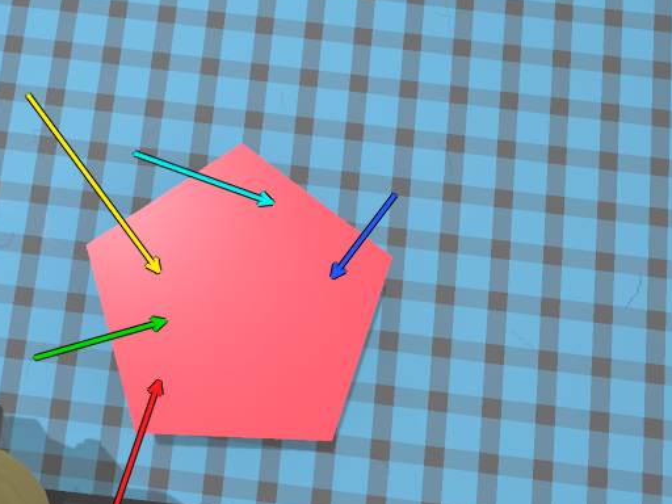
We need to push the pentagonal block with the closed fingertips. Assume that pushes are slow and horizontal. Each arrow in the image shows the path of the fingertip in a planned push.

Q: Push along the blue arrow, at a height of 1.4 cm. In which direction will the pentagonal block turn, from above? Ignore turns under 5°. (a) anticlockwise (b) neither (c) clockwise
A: c
